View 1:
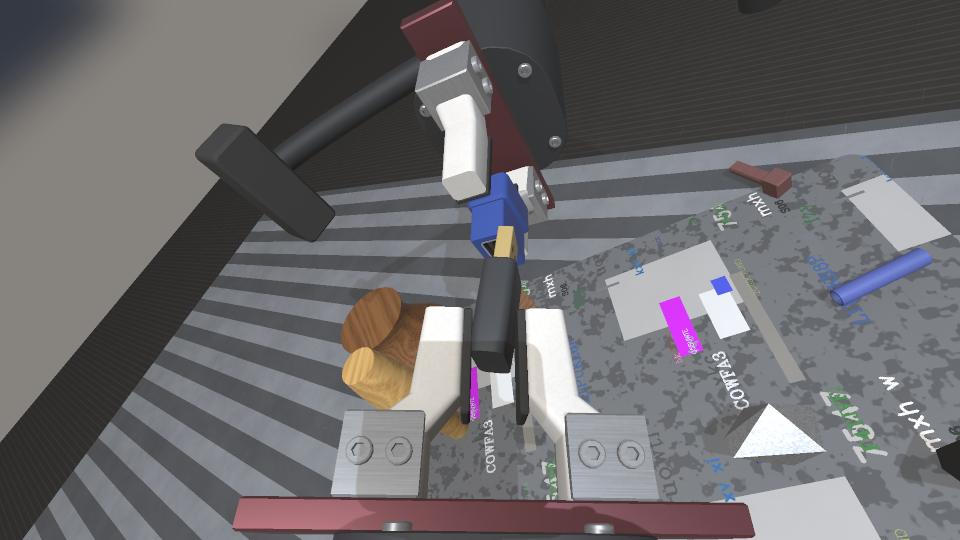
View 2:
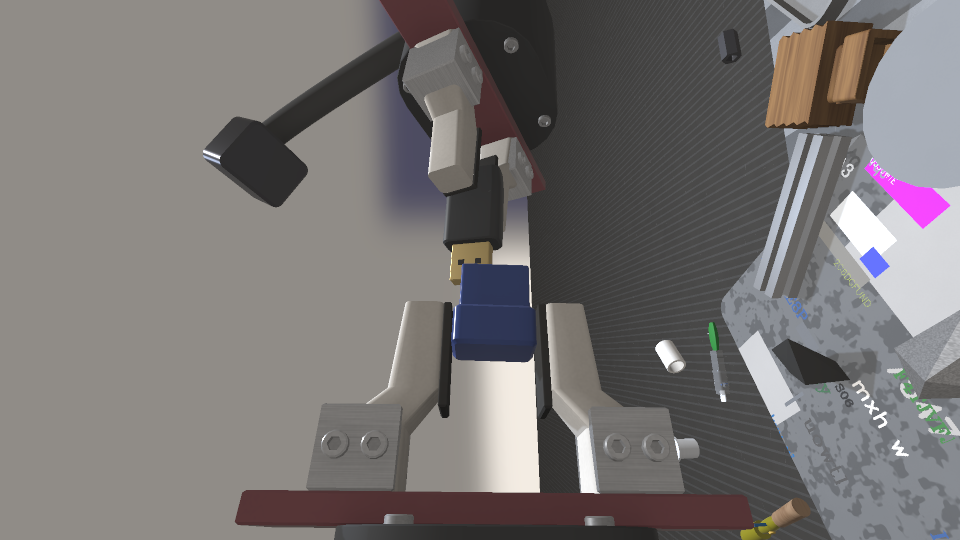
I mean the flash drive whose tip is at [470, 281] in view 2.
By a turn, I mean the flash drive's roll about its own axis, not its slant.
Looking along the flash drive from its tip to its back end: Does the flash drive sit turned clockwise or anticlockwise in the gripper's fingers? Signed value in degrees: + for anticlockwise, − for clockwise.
-10.9
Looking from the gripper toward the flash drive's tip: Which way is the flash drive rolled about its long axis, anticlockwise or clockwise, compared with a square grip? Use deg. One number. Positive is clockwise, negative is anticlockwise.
-10.9
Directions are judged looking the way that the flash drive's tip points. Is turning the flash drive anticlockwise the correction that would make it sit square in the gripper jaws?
No
